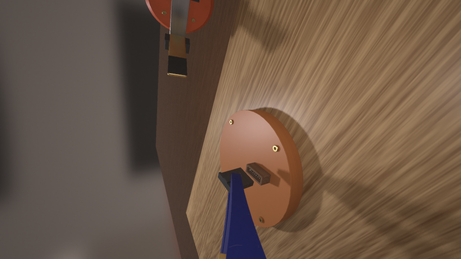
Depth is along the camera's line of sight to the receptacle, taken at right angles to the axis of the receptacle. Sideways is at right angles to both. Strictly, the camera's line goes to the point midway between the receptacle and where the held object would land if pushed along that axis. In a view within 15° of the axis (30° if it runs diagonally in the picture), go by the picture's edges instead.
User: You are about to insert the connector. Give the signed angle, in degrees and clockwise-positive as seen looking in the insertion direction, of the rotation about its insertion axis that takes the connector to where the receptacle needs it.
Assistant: -8.0°

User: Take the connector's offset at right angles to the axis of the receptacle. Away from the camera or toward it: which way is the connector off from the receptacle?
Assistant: toward

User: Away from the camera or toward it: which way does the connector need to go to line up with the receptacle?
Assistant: away

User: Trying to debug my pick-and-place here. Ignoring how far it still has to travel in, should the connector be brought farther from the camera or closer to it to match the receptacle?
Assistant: Farther
